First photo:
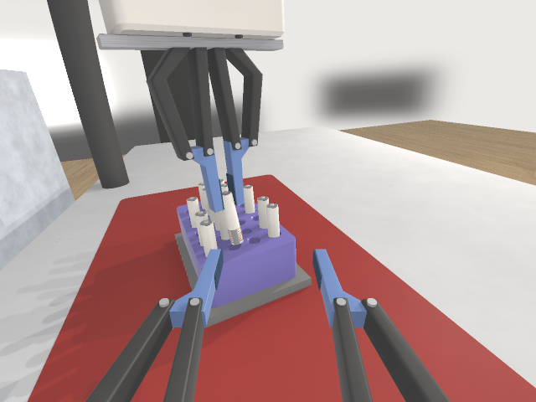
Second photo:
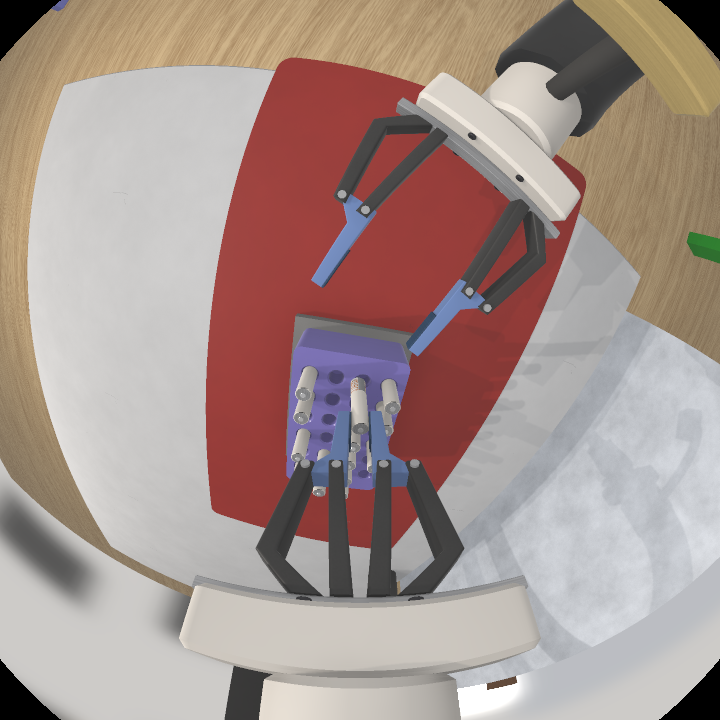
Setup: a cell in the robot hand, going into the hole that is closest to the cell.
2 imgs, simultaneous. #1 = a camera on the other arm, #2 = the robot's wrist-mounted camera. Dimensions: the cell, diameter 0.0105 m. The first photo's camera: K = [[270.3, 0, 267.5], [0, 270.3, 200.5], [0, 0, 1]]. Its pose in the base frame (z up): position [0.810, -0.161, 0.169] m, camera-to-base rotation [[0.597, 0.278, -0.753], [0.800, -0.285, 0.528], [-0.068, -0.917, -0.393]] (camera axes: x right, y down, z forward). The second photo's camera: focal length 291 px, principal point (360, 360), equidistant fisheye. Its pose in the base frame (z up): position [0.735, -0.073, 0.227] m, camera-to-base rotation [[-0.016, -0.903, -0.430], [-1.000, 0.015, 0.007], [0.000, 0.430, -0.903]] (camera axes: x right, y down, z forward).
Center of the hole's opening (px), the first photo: (233, 246)
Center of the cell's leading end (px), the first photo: (237, 242)
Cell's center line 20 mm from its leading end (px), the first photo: (232, 220)
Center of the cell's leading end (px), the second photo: (357, 383)
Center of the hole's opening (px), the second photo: (362, 382)
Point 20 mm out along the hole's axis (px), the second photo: (363, 397)
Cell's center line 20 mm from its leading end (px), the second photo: (358, 402)
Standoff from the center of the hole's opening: 2.5 mm
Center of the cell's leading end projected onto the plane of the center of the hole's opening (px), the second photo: (357, 381)
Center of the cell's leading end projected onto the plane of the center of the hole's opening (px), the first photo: (237, 244)
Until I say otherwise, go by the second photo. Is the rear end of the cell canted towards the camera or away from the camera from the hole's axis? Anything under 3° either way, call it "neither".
Away
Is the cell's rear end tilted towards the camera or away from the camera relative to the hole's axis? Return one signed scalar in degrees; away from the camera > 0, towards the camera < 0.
9
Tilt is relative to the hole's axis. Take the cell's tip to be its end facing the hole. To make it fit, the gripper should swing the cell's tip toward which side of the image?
Right
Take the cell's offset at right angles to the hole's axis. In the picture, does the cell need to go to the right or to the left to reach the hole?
It needs to go to the right.
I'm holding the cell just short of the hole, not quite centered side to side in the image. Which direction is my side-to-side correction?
Rightward.
